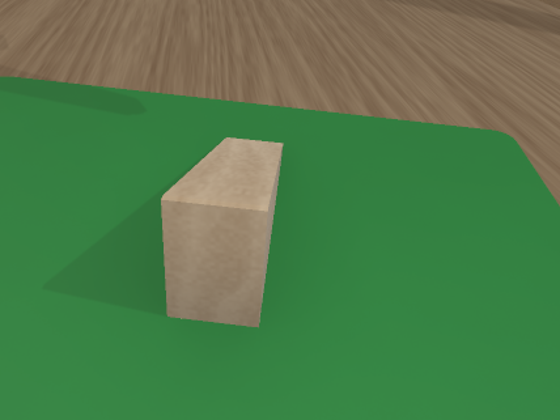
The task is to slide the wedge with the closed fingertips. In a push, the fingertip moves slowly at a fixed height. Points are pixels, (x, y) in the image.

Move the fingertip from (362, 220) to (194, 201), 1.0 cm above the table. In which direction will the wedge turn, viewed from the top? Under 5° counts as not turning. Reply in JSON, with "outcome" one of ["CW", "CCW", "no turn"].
{"outcome": "CCW"}
